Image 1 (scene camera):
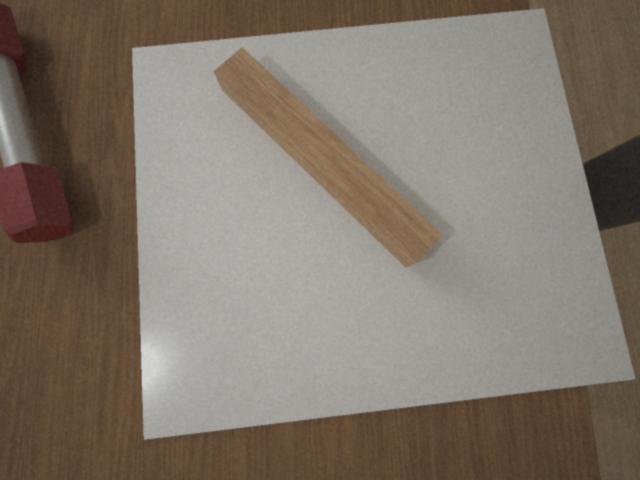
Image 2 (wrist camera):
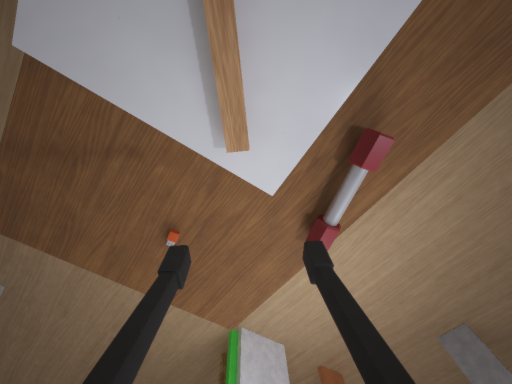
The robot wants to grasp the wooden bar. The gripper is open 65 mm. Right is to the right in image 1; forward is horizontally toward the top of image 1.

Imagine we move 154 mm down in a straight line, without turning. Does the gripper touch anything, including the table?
No
